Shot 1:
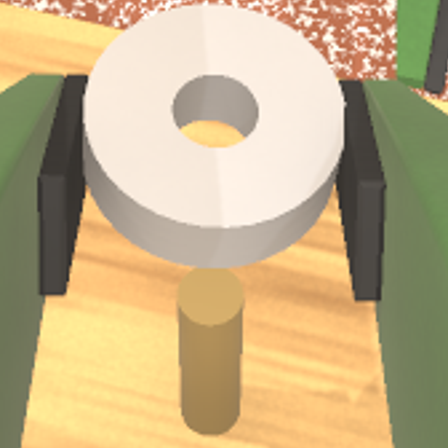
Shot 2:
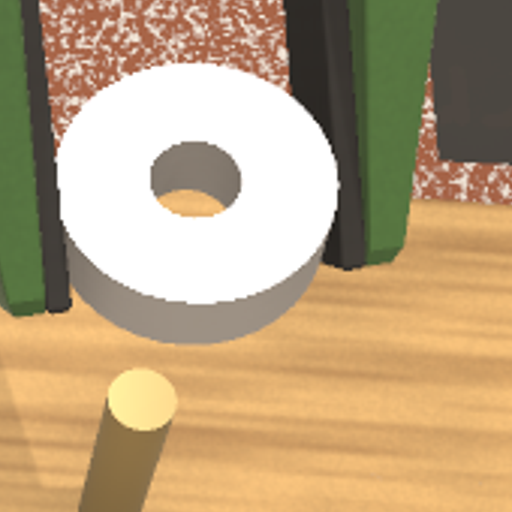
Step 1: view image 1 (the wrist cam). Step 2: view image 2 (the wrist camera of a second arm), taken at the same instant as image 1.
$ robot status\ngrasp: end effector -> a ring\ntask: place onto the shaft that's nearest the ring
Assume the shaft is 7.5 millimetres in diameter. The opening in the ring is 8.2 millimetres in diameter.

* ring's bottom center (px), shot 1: (209, 155)
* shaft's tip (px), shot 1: (210, 294)
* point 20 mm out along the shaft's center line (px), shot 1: (210, 204)
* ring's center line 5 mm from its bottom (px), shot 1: (213, 128)
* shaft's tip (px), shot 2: (142, 399)
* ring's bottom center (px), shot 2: (187, 227)
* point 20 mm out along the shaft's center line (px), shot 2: (170, 304)
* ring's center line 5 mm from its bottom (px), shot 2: (192, 198)
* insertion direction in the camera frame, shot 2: [-0.03, 0.42, 0.91]
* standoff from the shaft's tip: 32 mm
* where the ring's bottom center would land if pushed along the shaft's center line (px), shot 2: (140, 388)
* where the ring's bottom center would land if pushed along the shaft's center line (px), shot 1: (209, 305)

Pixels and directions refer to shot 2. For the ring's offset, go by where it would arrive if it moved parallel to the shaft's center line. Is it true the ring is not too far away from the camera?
No

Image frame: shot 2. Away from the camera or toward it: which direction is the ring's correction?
Toward the camera.

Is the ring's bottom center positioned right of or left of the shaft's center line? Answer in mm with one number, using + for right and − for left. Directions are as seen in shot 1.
0

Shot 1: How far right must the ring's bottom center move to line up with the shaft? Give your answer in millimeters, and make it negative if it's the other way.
0
